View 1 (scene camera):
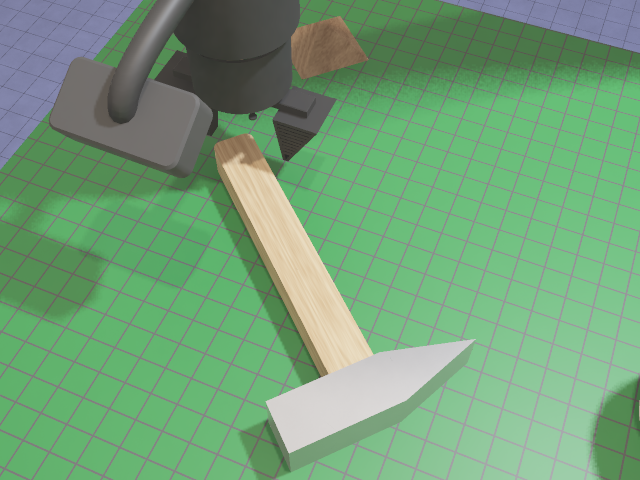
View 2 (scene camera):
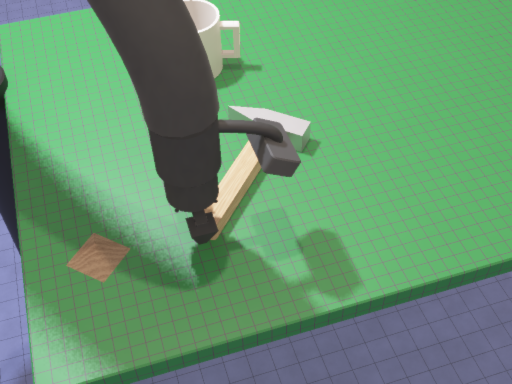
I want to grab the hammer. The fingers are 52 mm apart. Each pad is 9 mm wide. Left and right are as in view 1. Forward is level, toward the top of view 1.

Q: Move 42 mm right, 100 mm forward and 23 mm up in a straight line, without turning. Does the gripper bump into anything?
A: No
